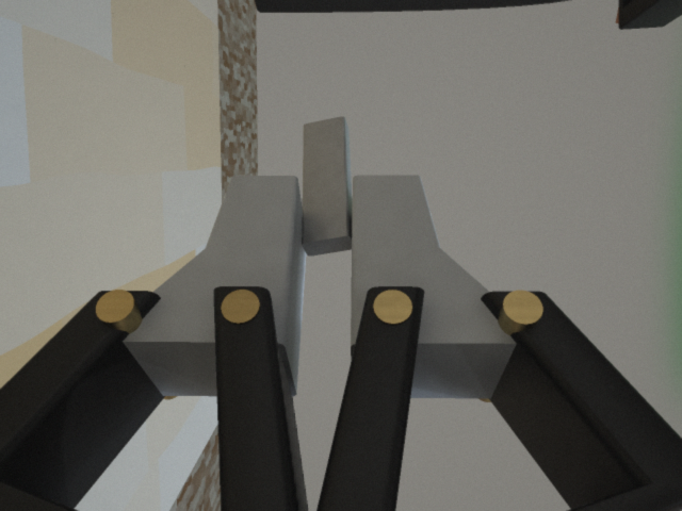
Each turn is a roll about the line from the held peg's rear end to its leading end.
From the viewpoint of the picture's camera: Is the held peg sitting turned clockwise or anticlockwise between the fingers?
Anticlockwise

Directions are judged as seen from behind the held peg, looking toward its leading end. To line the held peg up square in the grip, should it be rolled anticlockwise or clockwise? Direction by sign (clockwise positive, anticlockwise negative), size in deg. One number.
+12
